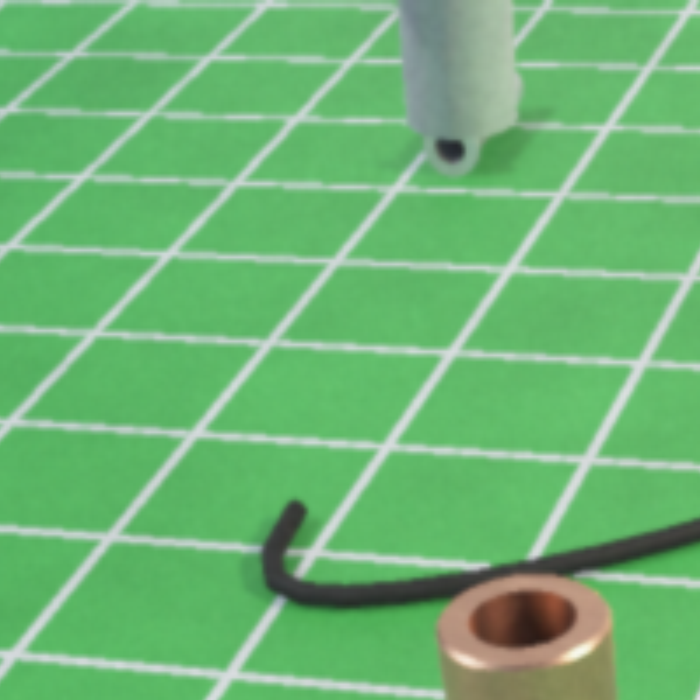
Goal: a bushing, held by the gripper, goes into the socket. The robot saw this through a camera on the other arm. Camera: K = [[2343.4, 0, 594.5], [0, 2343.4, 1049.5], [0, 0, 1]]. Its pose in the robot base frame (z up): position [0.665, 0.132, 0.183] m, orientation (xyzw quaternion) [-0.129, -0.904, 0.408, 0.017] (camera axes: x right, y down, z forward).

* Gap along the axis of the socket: 44.8 mm
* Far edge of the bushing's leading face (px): x=459, y=97

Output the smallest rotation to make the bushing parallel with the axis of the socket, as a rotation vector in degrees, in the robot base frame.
[1, 3, 0]

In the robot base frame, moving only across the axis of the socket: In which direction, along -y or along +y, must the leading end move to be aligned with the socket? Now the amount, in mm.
-y, 0.2 mm
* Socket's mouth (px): x=522, y=618
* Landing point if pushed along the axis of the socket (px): x=517, y=621
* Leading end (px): x=461, y=118
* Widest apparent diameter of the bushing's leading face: 110 px
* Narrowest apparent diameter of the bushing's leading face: 41 px
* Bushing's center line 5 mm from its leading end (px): x=457, y=51

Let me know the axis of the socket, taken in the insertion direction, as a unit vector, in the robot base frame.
[0.00, 0.00, -1.00]

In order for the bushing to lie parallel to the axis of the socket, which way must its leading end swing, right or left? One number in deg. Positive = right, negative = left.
+2.8

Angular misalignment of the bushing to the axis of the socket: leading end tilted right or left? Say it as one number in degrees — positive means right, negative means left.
-2.8
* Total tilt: 2.8°
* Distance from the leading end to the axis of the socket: 0.5 mm
